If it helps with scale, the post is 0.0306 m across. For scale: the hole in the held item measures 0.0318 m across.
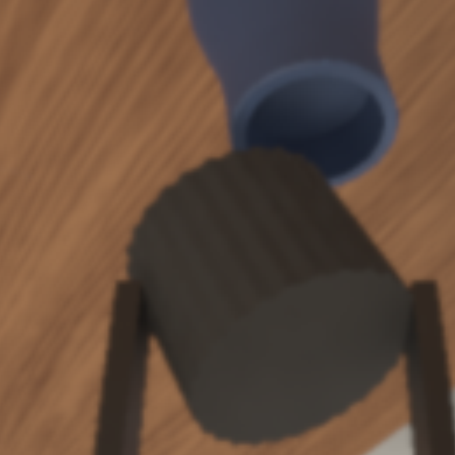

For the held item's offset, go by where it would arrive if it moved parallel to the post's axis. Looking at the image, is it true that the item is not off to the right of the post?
Yes
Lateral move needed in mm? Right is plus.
17.4 mm
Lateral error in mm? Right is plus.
-17.4 mm
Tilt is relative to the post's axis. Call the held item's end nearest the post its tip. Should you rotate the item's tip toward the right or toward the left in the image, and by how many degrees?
Toward the right, 18°
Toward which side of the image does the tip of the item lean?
Left
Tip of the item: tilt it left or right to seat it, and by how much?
Right by 18°
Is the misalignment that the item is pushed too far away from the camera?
Yes
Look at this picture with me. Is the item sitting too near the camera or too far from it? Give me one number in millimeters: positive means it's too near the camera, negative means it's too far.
-5.3 mm
